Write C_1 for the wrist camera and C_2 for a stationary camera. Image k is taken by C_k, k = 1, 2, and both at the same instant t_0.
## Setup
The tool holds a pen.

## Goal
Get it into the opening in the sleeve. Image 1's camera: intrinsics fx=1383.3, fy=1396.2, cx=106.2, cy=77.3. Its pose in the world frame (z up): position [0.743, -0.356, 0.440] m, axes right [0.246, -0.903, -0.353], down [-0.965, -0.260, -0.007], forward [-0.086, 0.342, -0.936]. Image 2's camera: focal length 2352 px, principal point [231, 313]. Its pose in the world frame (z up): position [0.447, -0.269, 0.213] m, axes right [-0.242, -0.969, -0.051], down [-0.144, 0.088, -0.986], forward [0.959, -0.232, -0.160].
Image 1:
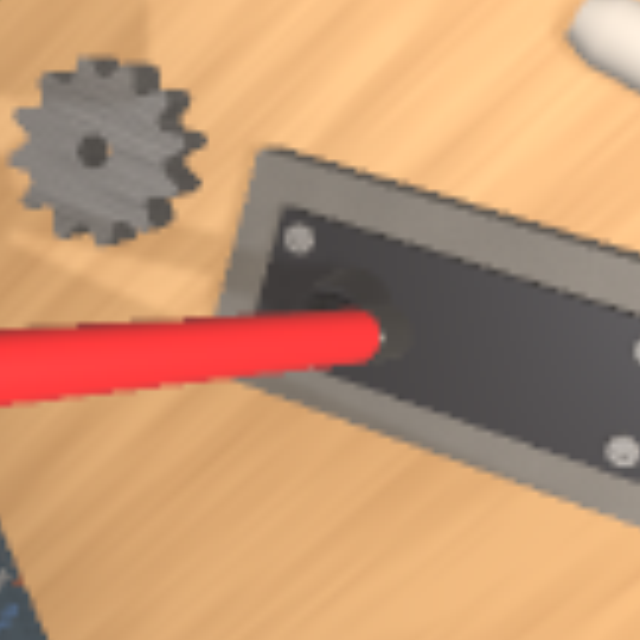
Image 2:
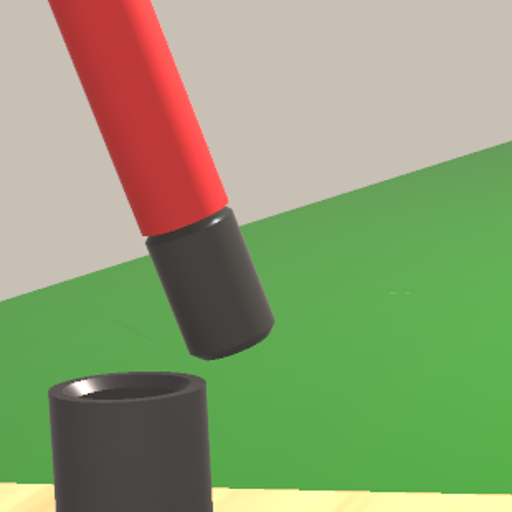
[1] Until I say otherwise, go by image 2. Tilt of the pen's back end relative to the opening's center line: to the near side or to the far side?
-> Near side
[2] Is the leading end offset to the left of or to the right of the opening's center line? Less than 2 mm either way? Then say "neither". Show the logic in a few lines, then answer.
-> Leading end at [235, 344], opening at [127, 386]
Gap along the axis ≈ 2.7 mm
Pushed straight in, it lands at [236, 369]
Its miss has a component of 110.4 px right
Scale that way ≈ 9.51 px/mm
Offset = 110.4 / 9.51 = 11.6 mm
Answer: Right
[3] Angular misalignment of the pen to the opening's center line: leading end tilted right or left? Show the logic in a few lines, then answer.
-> Leading end at [235, 344]
30 mm back along its center line: [131, 82]
If it were straight, that would be at [220, 61]
The difference has a component of 90.1 px left
At about 9.62 px/mm, that's 90.1 / 9.62 = 9.4 mm
Its back end leans asin(9.4 / 30) = 18° that way, so its leading end points right
Answer: Right
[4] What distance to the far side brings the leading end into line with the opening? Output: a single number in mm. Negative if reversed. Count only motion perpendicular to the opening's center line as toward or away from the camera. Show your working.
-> Image 2: leading end at [235, 344], opening at [127, 386]
Image 1: leading end at [391, 332], opening at [327, 326]
Let g be the gap along the axis, d the offset away from image 2's camera, and s the offset to the right in image 2
s ≈ 11.6 mm
In image 2 it looks 3.7 mm out along the axis: 0.98 g + 0.19 d = 3.7
In image 1 it looks -9.0 mm out along the axis: 0.26 g - 0.89 d - 0.37 s = -9.0
Solving: g = 2.6 mm, d = 6.1 mm
Answer: -6.1
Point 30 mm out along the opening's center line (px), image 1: [293, 353]
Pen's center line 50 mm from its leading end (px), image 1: [254, 344]
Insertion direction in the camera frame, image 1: [0.35, 0.01, 0.94]
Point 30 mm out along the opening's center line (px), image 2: [109, 97]
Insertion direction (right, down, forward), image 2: [0.05, 0.99, 0.16]
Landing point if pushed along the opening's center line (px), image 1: [394, 330]
